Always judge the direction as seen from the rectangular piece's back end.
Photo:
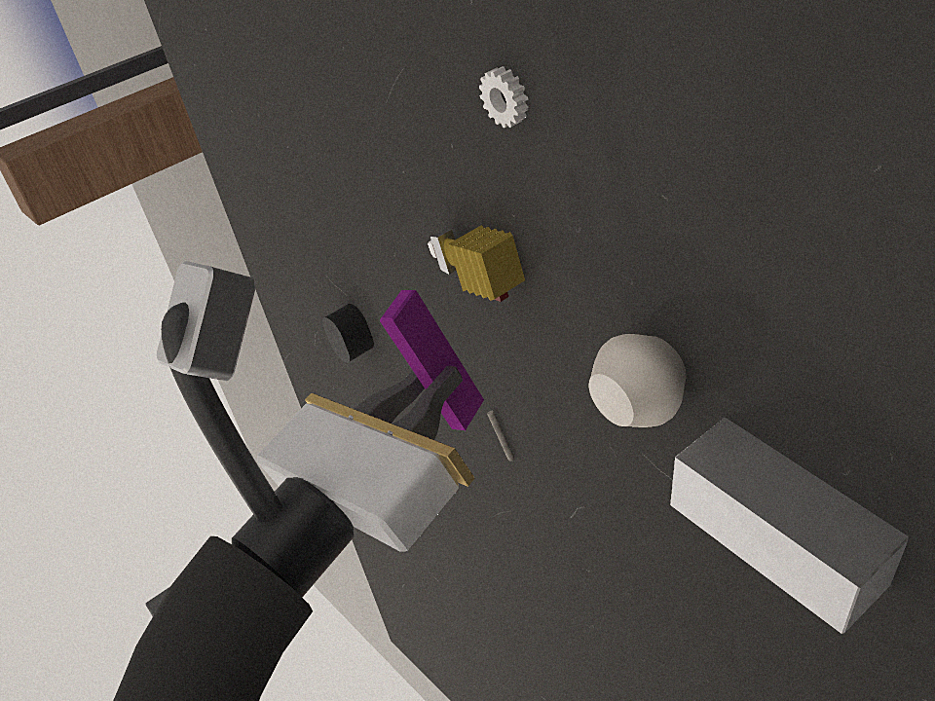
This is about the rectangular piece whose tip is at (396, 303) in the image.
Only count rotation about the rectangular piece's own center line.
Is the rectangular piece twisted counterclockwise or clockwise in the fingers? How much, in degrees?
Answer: clockwise, 11°
